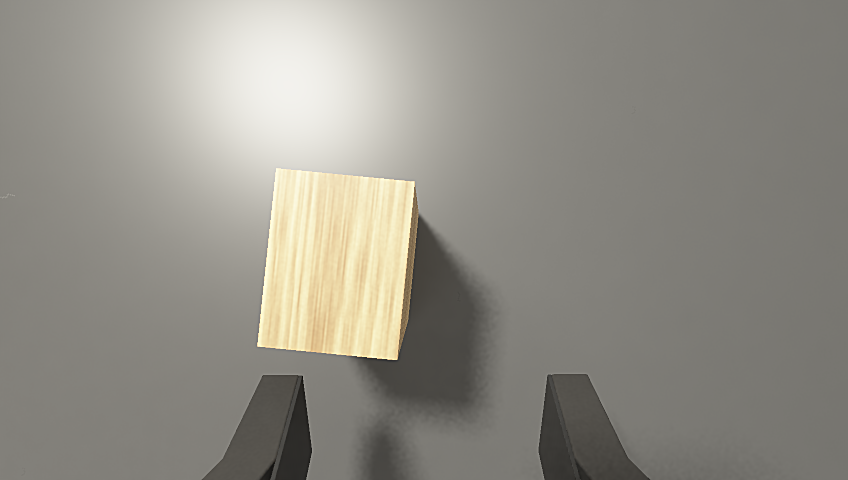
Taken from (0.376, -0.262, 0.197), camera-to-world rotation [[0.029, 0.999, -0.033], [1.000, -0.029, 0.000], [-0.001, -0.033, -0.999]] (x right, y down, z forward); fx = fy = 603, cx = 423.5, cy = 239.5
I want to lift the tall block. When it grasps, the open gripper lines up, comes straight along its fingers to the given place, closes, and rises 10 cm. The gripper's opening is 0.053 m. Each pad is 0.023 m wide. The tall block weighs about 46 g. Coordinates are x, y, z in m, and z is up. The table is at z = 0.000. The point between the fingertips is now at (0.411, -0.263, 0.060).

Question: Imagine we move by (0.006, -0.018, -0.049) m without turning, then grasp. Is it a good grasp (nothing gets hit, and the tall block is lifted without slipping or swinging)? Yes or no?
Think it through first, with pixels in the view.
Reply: Open fingertips: (281, 394) and (454, 393)
Their height above the table: 0.011 m
Way in: clear.
Between the pads: nothing. They close 0.014 m to the side of it.
Answer: No

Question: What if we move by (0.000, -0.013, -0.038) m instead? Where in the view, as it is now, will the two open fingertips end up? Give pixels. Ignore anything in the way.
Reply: (288, 382) and (472, 381)

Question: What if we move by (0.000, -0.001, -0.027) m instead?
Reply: (322, 389) and (519, 388)

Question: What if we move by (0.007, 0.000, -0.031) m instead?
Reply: (329, 409) and (521, 409)

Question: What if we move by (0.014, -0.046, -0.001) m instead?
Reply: (106, 479) and (339, 478)

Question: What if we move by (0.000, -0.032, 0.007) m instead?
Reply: (151, 427) and (399, 426)
